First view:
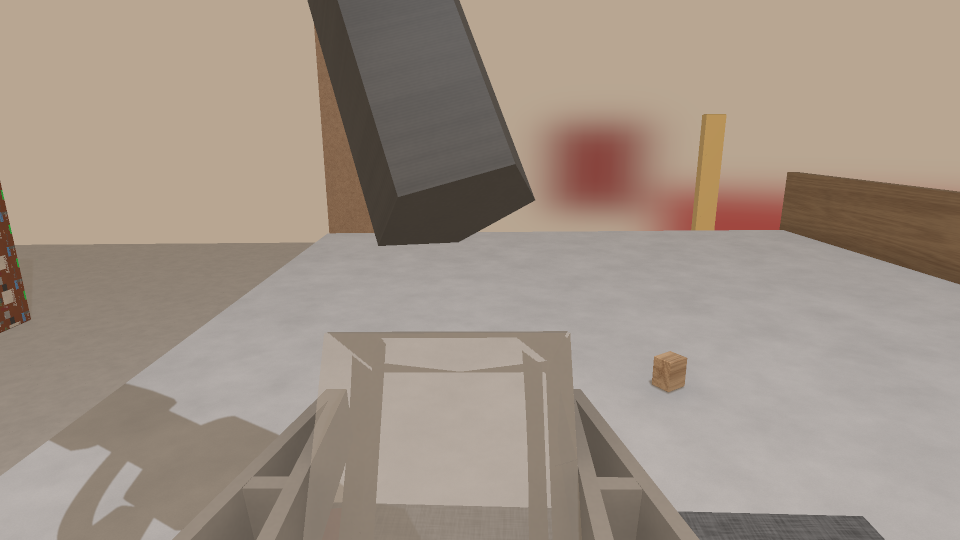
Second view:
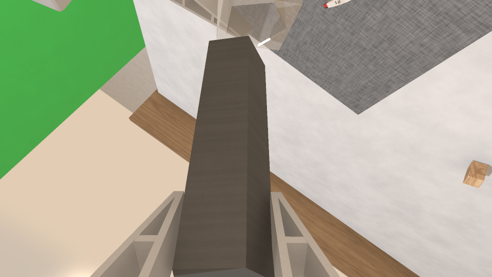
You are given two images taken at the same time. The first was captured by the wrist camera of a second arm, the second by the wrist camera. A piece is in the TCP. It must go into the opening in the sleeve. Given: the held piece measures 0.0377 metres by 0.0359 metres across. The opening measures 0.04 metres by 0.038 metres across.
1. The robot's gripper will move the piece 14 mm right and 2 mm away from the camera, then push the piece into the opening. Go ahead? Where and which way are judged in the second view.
No. Swing the piece's rear end 19° away from the camera, pivoting on its tip. Twist it 3° clockwise, as seen from its rear end. Then make that move, and slide it straight in.

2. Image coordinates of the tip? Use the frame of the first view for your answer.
(458, 212)

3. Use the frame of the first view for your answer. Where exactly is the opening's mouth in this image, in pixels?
(455, 355)

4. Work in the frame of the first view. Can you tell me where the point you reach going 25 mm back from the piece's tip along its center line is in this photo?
(425, 116)

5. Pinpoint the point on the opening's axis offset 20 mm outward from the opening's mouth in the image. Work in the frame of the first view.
(456, 271)

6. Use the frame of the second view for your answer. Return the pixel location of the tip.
(233, 61)

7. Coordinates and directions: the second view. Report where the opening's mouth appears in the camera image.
(255, 25)

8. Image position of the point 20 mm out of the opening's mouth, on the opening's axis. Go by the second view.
(255, 51)

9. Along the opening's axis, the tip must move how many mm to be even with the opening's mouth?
29 mm

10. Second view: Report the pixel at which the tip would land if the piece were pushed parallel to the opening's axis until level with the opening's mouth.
(234, 23)

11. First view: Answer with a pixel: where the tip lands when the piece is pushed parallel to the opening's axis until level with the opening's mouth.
(455, 342)
